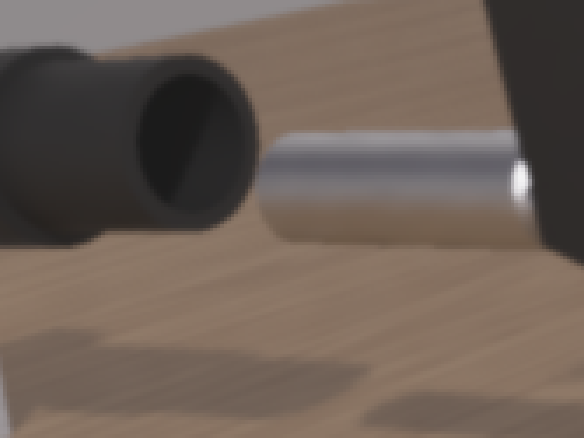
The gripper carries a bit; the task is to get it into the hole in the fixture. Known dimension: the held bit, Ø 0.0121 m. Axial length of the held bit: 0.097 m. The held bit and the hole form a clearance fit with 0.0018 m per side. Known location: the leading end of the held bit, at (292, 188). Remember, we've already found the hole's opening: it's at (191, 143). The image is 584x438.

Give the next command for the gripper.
Move the bit 5 mm toward the top of the picture. Then slide it straight in.
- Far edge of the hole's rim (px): (244, 142)
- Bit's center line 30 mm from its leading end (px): (474, 190)
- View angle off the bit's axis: 38.8°
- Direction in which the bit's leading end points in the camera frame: [-0.66, -0.12, 0.74]
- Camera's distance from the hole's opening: 35.2 cm
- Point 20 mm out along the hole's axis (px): (305, 140)
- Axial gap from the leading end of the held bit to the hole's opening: 16 mm
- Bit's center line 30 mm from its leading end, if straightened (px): (479, 186)
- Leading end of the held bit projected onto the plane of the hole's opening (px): (199, 189)
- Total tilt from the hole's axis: 1.7°
